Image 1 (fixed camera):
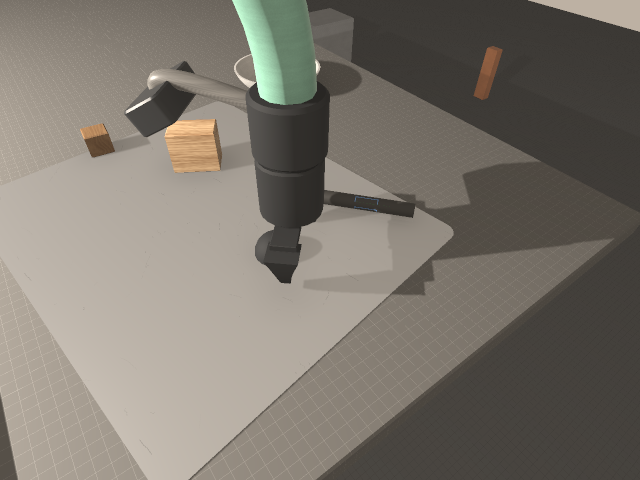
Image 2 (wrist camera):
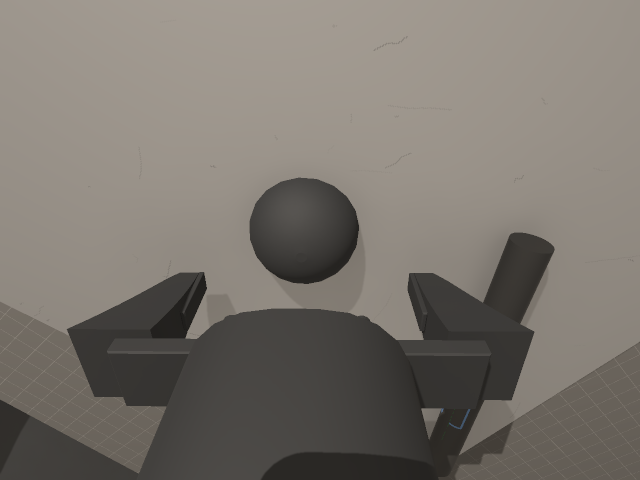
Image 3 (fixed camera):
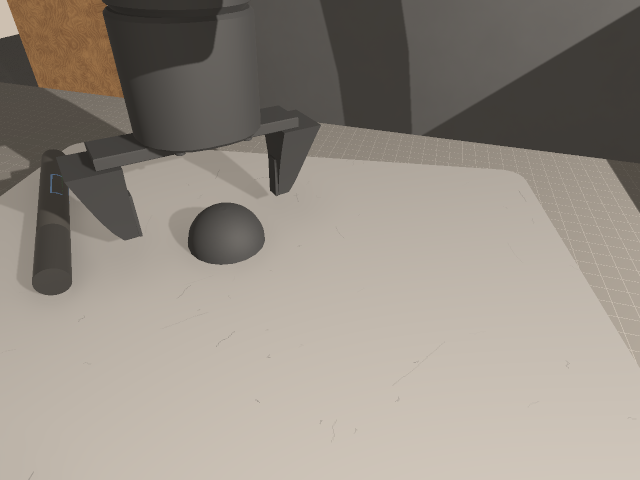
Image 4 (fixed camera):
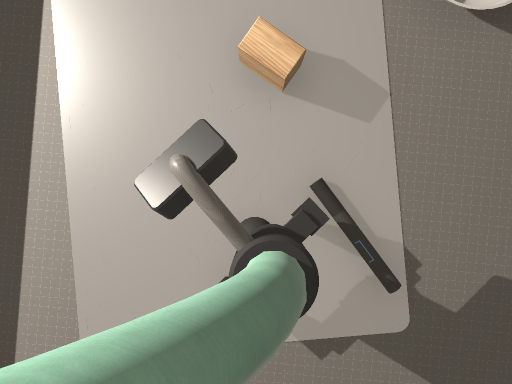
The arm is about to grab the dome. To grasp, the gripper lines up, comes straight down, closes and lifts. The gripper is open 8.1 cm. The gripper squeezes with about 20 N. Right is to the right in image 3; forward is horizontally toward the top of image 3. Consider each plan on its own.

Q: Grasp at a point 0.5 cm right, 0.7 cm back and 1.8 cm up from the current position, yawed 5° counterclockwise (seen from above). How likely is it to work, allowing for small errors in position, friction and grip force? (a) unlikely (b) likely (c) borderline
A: a

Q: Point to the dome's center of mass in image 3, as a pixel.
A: (225, 228)

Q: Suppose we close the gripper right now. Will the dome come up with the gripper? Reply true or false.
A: false

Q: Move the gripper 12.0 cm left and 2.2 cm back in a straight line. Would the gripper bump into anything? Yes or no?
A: Yes

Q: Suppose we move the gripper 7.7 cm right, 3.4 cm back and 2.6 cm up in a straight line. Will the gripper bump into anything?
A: No.
